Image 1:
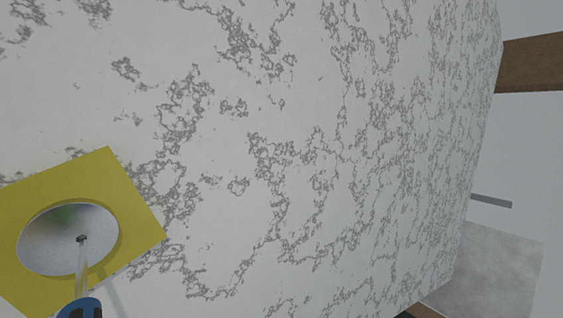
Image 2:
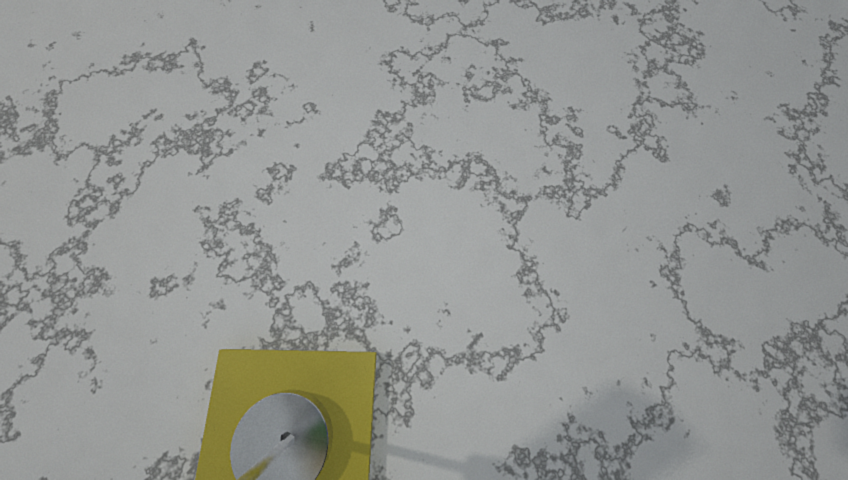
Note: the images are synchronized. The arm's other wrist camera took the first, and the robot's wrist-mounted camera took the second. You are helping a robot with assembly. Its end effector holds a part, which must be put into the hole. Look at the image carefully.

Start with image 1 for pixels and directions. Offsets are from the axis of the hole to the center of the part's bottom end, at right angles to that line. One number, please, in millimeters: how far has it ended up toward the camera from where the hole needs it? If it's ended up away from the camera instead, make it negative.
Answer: -2.0 mm
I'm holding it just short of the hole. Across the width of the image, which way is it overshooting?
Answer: To the right.
